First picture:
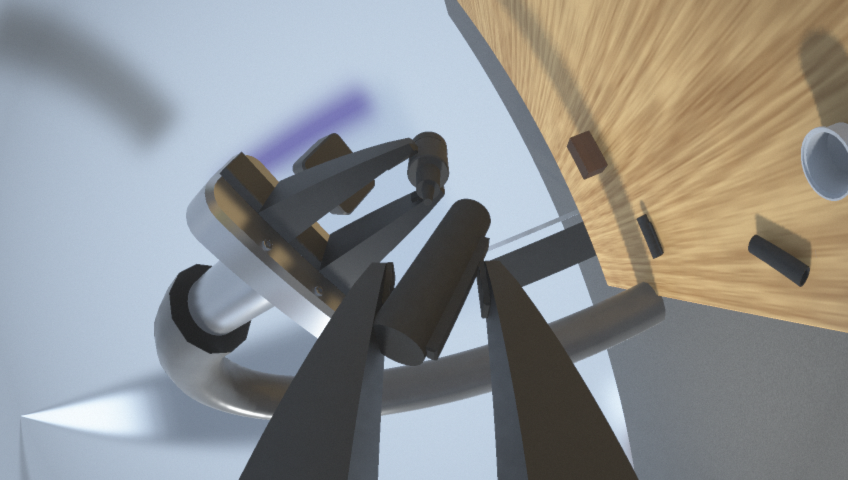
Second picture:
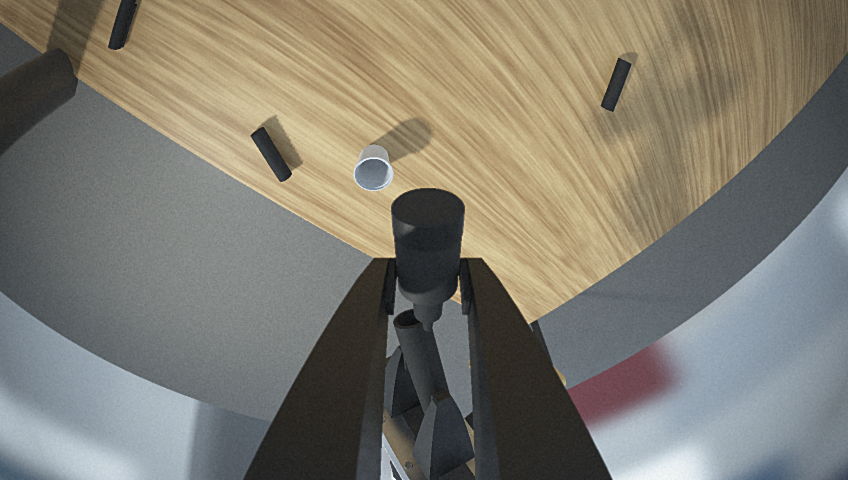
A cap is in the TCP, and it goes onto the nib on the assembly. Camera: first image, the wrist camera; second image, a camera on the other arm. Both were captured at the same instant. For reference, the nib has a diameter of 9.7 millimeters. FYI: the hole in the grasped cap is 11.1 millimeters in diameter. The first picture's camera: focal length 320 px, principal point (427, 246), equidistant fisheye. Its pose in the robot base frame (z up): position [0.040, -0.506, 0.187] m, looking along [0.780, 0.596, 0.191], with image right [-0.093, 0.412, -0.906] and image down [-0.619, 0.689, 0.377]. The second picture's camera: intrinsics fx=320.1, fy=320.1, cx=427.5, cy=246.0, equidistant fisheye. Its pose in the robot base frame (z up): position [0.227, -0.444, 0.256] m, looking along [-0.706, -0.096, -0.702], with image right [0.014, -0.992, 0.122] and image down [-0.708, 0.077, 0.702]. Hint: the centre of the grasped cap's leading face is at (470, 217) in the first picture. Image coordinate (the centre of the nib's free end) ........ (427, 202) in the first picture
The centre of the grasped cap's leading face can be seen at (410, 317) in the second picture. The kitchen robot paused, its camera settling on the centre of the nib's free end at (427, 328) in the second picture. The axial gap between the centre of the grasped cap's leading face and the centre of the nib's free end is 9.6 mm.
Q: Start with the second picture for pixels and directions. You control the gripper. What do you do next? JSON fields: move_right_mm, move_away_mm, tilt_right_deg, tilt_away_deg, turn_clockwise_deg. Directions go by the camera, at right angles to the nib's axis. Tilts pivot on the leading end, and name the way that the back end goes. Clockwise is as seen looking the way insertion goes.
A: {"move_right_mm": 6.0, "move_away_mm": -12.3, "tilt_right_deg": -12, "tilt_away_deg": 20, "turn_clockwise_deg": 0}

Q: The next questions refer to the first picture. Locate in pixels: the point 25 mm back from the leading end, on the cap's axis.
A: (441, 266)

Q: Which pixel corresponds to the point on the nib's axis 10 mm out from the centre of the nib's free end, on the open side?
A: (427, 219)

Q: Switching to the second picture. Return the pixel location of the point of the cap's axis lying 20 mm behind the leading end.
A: (422, 357)

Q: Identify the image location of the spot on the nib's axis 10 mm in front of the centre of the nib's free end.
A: (427, 344)

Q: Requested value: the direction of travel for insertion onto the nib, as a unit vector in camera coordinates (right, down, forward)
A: [0.00, -0.78, -0.62]

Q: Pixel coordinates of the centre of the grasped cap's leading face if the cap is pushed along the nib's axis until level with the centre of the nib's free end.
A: (409, 300)

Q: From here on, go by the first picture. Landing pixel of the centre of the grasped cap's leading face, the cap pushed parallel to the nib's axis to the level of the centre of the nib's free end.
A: (467, 200)
